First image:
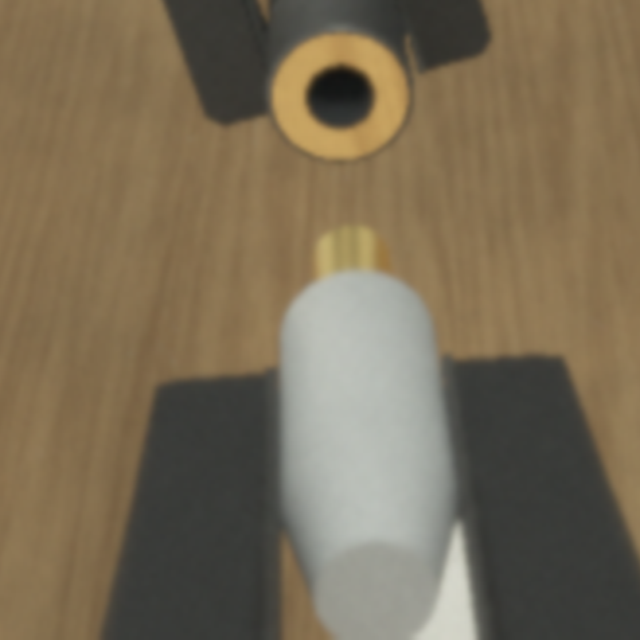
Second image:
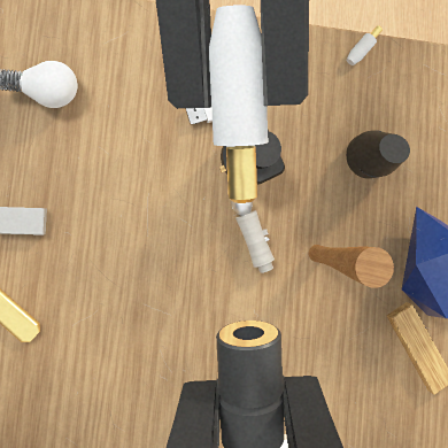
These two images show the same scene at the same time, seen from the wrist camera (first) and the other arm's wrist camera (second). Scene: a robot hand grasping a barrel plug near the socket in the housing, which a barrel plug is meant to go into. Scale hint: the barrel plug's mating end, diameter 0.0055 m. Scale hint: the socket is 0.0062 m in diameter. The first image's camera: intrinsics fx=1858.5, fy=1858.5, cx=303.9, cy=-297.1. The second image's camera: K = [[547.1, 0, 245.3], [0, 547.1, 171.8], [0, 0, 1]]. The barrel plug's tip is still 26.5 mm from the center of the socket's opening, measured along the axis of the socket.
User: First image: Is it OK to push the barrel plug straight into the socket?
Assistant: Yes. It's lined up and straight, so push it straight in.
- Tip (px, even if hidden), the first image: [351, 255]
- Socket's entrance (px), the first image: [340, 96]
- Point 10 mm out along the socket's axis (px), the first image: [344, 150]
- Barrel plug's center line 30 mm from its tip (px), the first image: [371, 529]
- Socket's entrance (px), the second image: [248, 333]
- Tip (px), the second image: [243, 201]
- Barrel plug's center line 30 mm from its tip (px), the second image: [236, 38]
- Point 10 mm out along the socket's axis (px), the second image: [246, 284]
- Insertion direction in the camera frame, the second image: [0.04, 0.99, 0.15]
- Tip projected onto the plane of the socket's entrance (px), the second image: [248, 333]
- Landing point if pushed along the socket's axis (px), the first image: [340, 96]
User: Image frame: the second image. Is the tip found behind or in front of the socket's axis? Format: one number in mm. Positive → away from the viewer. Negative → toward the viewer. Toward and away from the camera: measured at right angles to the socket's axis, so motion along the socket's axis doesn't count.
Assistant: 0.0
